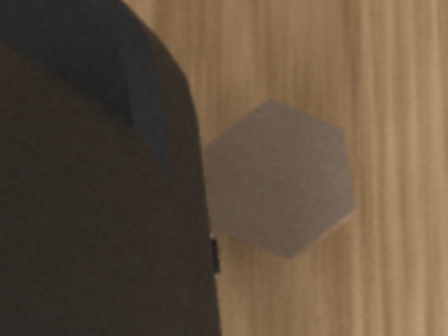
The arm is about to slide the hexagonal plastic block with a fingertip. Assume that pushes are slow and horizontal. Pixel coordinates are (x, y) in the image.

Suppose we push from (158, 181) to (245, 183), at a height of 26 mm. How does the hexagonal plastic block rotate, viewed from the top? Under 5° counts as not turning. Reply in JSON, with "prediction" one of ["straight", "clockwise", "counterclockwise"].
{"prediction": "straight"}
